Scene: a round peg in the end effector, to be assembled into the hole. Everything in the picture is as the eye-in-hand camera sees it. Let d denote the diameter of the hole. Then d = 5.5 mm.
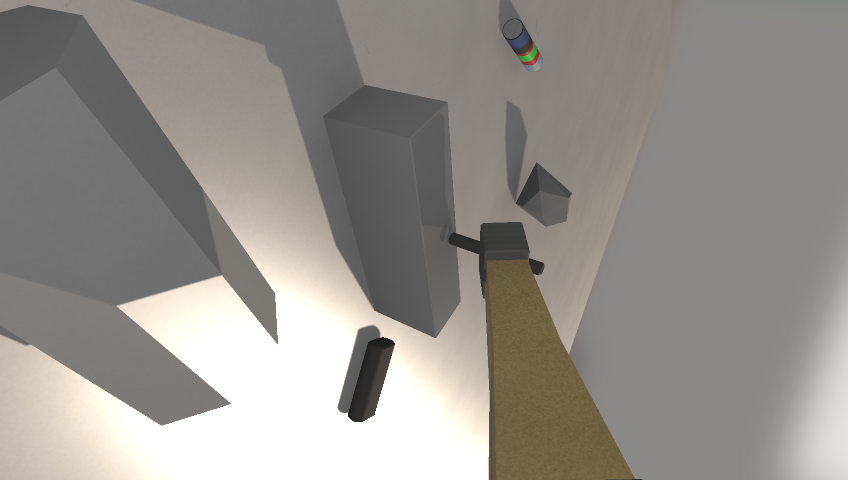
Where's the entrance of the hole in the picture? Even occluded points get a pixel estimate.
(444, 232)
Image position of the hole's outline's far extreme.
(447, 233)
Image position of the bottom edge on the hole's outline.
(441, 239)
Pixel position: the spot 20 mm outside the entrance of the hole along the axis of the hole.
(496, 250)
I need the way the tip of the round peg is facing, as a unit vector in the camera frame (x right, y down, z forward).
[-0.85, -0.30, 0.43]
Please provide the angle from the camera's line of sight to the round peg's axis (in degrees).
67.5 deg
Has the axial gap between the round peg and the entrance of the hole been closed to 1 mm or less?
Yes
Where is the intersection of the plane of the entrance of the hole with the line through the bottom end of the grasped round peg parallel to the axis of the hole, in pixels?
(450, 237)
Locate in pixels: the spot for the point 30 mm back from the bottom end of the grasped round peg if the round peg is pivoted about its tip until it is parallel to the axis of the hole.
(528, 264)
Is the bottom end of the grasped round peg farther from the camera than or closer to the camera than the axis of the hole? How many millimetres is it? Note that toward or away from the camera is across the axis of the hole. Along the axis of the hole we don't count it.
Farther, 7.1 mm
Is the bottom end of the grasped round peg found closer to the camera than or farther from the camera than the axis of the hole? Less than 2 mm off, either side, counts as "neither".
Farther
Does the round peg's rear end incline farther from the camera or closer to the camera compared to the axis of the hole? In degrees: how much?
Closer, 0.1 deg
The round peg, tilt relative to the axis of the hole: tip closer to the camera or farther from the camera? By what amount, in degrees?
Farther, 0.1 deg
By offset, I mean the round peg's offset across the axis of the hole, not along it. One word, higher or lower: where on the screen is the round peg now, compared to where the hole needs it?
lower
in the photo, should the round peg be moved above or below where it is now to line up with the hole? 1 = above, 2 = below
1
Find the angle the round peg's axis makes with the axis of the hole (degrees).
0.2 deg
